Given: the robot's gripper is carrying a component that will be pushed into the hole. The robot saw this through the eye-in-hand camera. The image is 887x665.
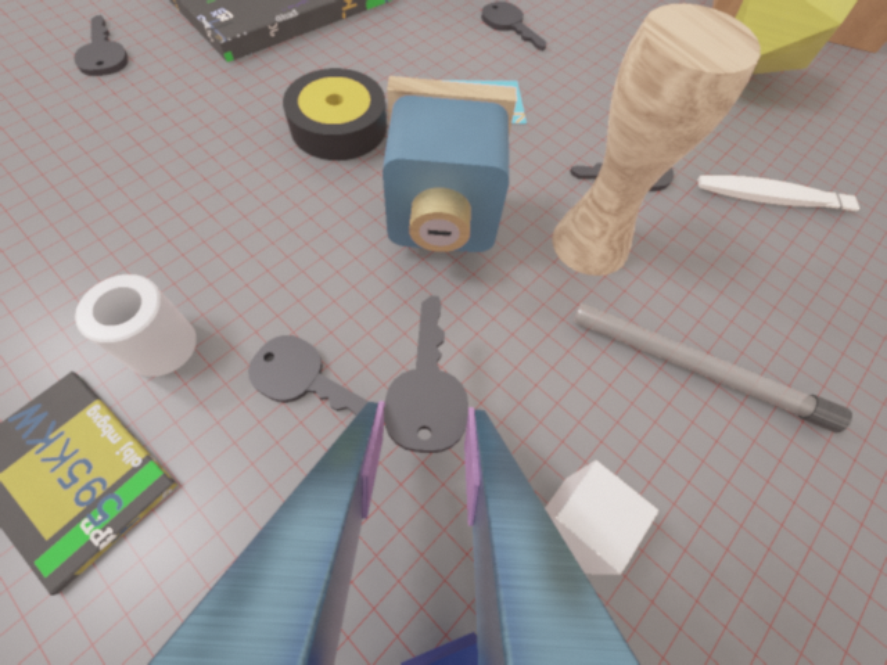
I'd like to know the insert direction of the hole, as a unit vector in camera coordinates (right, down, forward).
[0.05, -0.88, 0.46]

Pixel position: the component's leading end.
[434, 297]

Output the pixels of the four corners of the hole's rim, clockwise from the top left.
[427, 229], [451, 231], [451, 236], [427, 234]

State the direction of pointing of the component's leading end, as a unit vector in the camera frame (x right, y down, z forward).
[0.05, -0.88, 0.46]

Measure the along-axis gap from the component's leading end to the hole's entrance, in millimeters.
27.0 mm

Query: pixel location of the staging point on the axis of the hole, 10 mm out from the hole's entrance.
[437, 255]

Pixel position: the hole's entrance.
[439, 232]

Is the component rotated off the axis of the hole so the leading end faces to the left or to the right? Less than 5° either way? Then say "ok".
ok

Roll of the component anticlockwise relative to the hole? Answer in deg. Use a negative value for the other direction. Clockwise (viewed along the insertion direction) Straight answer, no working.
0

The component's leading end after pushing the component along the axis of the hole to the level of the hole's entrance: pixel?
[439, 232]

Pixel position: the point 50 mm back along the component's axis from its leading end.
[423, 451]

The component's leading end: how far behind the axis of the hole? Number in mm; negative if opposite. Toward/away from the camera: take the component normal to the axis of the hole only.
0.0

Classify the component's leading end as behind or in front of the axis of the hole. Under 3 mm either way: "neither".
neither
